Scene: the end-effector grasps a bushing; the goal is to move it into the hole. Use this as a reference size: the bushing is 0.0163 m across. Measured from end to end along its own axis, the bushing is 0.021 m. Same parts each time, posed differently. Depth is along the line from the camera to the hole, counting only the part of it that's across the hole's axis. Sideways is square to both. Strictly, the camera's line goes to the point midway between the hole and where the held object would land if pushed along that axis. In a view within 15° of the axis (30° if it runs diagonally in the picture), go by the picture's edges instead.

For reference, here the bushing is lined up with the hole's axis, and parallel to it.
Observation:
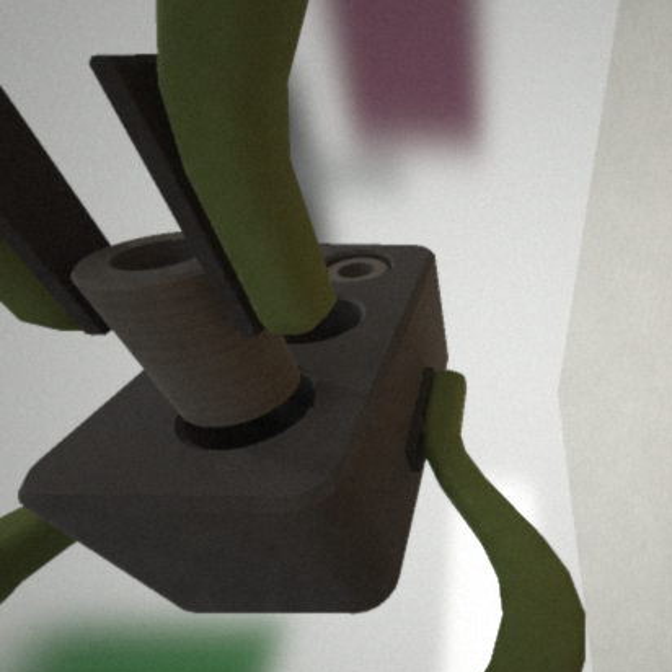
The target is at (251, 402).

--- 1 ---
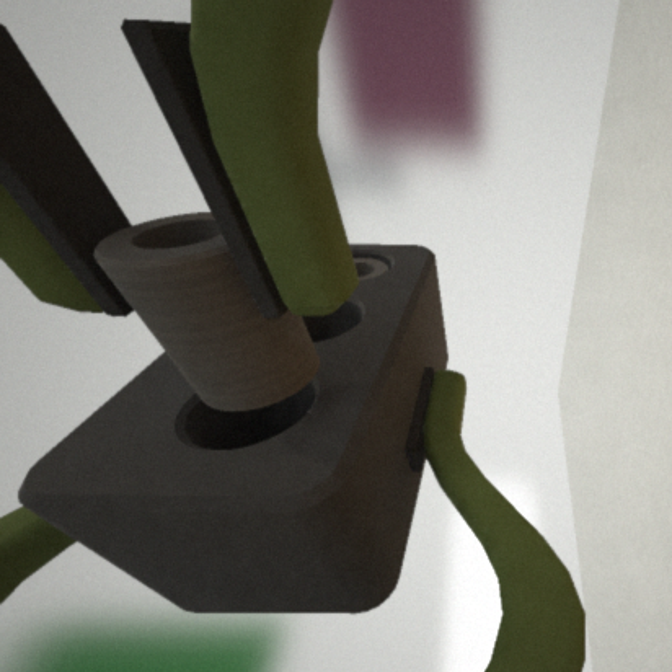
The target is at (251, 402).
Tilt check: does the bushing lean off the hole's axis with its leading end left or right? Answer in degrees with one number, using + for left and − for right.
-1
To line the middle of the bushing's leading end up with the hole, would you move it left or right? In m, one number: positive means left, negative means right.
0.0033
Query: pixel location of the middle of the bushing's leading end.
(262, 373)

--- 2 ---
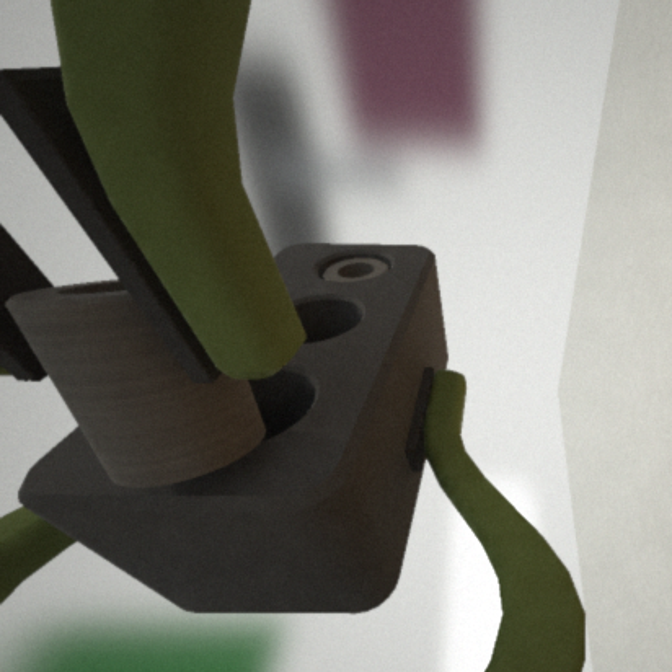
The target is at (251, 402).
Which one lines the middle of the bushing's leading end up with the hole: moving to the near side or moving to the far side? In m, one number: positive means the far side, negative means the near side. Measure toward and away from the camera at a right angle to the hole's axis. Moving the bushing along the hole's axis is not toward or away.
0.0077
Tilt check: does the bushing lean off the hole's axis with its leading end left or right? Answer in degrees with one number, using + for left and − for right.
10
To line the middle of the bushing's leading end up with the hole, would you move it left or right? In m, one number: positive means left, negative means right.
-0.0088
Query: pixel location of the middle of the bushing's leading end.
(194, 448)

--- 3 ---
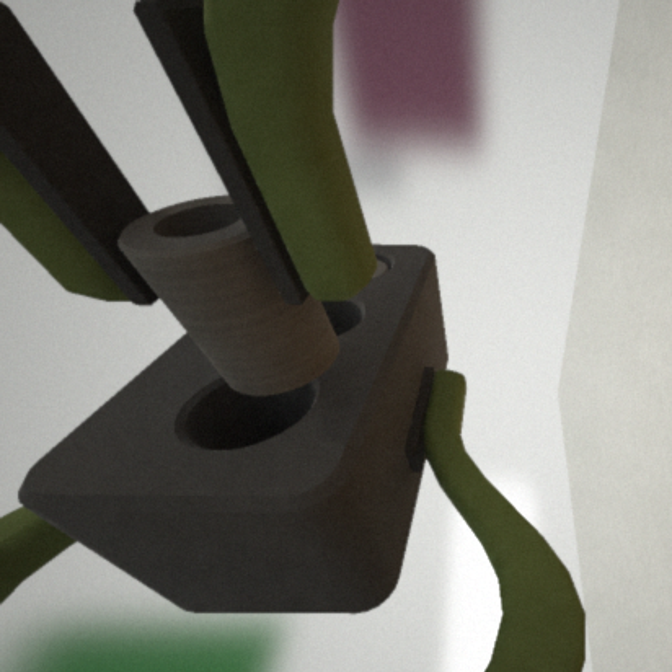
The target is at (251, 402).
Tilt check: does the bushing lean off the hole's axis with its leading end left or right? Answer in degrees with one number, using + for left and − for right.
-4
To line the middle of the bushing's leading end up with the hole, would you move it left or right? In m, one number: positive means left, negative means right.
0.0070
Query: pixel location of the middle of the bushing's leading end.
(284, 357)

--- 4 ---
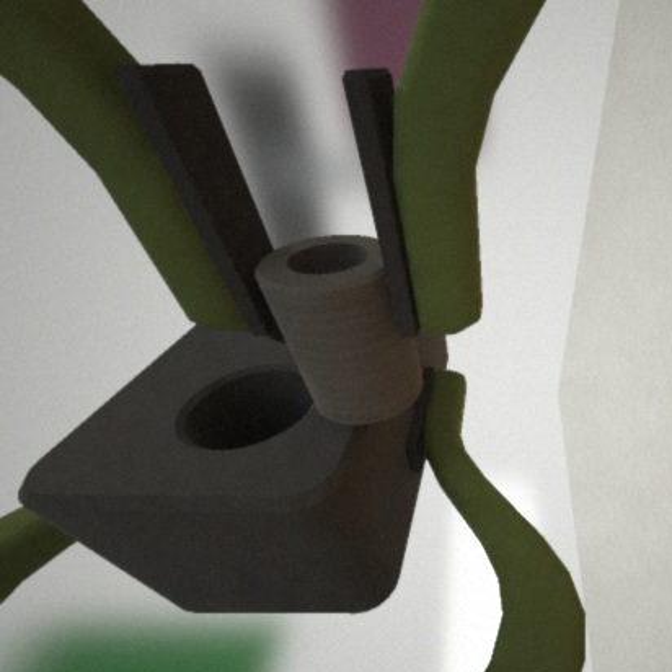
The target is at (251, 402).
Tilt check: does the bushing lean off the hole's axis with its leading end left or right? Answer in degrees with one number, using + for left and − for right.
0
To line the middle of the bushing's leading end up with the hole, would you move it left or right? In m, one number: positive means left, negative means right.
0.0164
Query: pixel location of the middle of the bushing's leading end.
(370, 387)

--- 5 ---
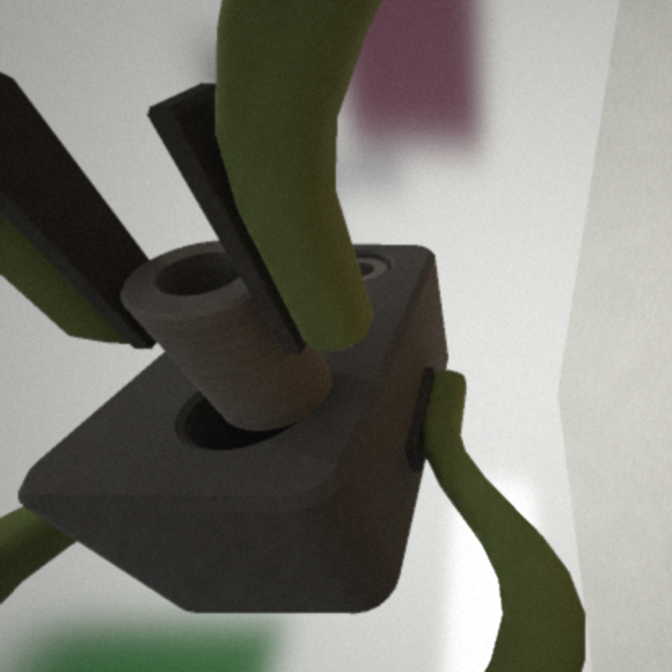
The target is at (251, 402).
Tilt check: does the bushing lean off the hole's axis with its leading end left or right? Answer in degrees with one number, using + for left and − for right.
-4
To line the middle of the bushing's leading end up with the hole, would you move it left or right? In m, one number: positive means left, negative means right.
0.0042
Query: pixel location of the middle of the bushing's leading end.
(278, 388)

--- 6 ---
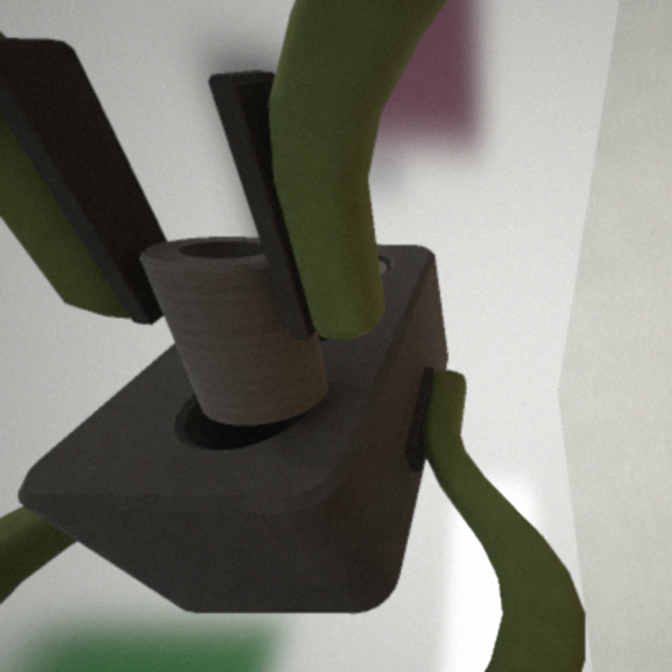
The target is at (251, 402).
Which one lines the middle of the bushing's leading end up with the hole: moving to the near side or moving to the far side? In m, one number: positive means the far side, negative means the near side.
0.0038
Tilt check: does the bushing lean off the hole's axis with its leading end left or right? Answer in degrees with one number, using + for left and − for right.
10
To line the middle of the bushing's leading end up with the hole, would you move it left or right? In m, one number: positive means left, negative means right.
0.0027
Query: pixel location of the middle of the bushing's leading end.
(268, 393)

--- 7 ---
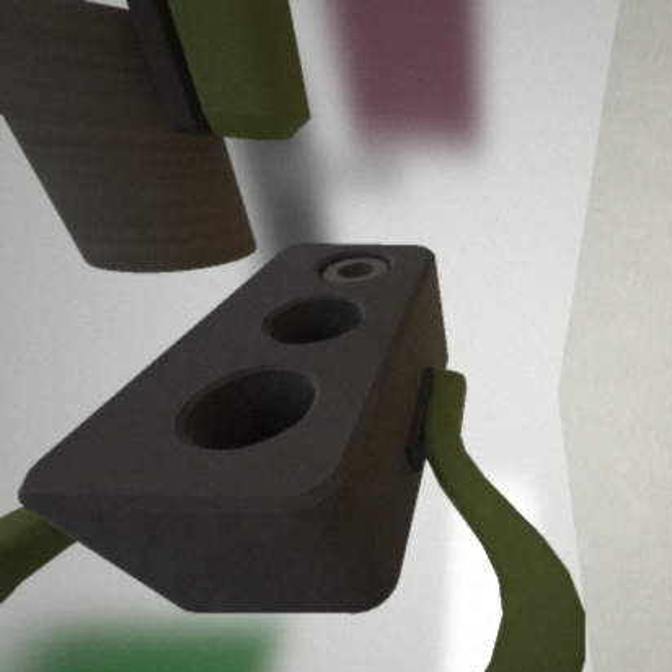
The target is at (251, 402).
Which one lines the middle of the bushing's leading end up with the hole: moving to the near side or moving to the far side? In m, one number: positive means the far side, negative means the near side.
-0.0004
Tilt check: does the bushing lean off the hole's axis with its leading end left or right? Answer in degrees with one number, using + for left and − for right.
7
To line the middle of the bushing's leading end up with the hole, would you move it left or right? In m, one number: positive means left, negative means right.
0.0018
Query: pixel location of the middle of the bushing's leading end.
(178, 250)
